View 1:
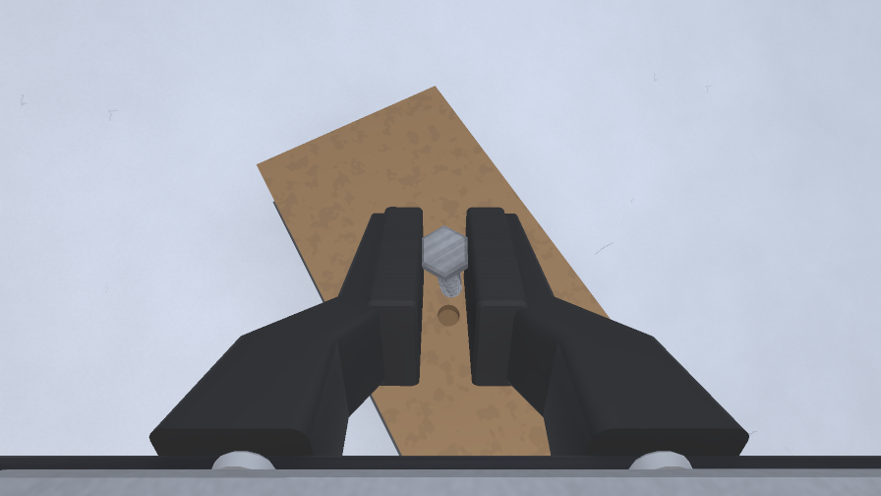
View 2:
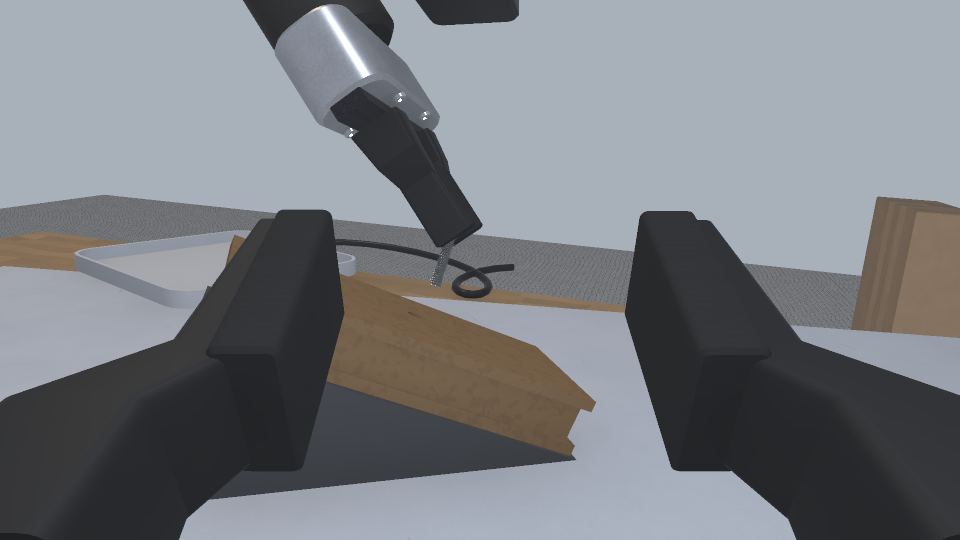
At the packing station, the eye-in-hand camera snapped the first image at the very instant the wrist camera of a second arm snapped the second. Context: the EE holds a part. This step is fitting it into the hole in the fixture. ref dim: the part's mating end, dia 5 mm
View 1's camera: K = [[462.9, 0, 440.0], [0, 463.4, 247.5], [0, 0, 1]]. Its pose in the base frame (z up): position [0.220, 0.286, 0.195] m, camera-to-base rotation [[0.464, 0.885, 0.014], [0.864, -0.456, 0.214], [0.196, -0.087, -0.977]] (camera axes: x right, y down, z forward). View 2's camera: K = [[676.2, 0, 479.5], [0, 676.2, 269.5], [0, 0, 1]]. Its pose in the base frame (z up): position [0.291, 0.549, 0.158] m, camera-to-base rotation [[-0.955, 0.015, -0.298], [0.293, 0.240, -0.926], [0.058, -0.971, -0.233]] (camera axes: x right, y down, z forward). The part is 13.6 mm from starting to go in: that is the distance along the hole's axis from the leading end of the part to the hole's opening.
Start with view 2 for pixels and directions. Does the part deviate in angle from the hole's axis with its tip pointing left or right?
right
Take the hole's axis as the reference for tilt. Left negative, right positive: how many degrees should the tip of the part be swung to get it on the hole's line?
-7°
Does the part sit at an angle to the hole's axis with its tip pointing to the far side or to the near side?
near side
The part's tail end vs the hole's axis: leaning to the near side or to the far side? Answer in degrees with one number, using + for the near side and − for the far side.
-6
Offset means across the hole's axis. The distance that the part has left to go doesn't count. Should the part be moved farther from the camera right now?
Yes
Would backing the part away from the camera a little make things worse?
No
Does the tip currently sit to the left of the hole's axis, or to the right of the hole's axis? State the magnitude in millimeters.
right, 2.6 mm
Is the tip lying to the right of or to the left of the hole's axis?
right
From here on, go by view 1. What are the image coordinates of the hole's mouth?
[448, 315]
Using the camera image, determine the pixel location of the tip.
[451, 287]
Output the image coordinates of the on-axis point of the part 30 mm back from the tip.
[444, 250]
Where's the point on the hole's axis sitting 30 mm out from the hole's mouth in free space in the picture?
[452, 272]
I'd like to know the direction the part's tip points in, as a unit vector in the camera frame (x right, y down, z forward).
[0.06, 0.29, 0.96]
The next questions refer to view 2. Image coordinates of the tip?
[435, 286]
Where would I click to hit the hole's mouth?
[414, 315]
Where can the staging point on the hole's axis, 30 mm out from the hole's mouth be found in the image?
[446, 244]
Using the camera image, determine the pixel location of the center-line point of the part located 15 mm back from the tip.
[446, 248]
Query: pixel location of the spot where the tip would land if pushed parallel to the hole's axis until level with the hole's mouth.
[420, 318]
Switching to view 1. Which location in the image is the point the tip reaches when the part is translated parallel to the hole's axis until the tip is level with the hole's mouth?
[449, 305]
